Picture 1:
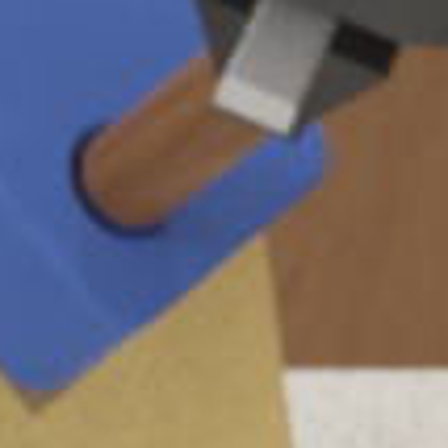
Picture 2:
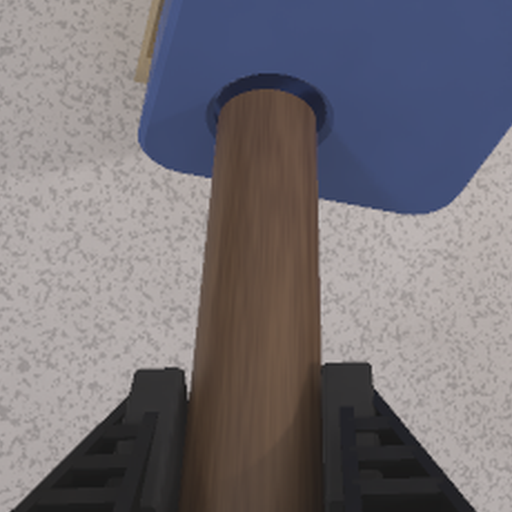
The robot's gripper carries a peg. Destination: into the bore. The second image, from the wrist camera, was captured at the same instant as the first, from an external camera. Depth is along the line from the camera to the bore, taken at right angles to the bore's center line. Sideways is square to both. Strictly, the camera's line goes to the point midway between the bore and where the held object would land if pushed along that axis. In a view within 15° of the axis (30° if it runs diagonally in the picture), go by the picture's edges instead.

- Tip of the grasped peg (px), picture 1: (128, 179)
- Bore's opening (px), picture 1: (127, 181)
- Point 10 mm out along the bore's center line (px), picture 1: (157, 157)
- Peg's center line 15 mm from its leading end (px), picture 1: (174, 143)
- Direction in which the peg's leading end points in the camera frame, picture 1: [-0.49, 0.40, 0.77]
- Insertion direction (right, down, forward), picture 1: [-0.50, 0.41, 0.77]
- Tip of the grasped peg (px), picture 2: (267, 123)
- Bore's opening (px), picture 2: (270, 119)
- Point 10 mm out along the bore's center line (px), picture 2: (269, 163)
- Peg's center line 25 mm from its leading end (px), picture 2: (262, 246)
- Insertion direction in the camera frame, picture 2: [-0.02, -0.69, 0.73]
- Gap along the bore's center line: 1.4 mm
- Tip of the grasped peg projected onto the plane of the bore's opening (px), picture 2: (267, 118)
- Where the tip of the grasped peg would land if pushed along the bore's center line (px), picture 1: (124, 182)
